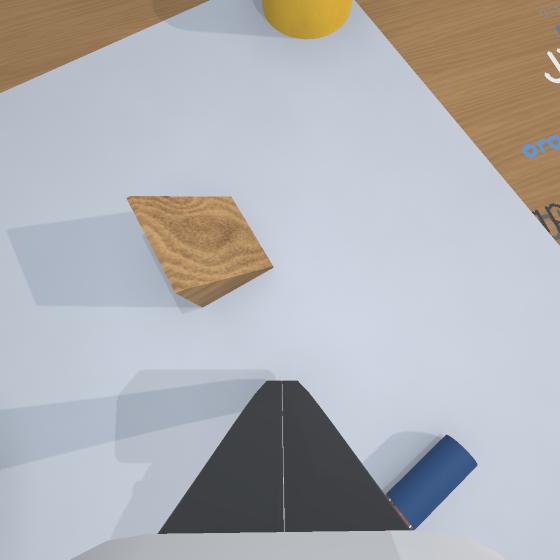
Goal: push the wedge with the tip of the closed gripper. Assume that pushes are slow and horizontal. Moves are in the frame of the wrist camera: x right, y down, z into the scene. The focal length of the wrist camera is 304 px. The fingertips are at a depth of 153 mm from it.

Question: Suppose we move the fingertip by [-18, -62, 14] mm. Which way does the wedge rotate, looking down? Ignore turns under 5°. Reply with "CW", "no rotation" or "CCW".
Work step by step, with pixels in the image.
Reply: The push goes from [282, 391] to [249, 269].
In the image, it goes mostly up.
The center of mass is at [200, 247]. Projected to the push's height, it's at [205, 253].
The push's line passes right of the center of mass.
Pushing up, right of the center of mass, turns it counterclockwise.
Answer: CCW
